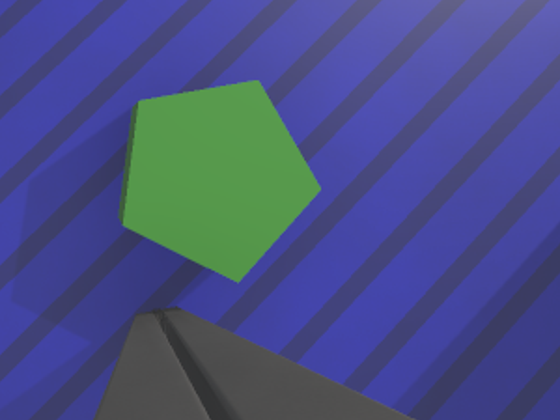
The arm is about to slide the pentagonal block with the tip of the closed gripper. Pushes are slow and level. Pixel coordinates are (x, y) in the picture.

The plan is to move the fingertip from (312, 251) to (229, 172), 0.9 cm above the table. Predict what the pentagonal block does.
It slides, and turns counterclockwise by about 10° (seen from above).
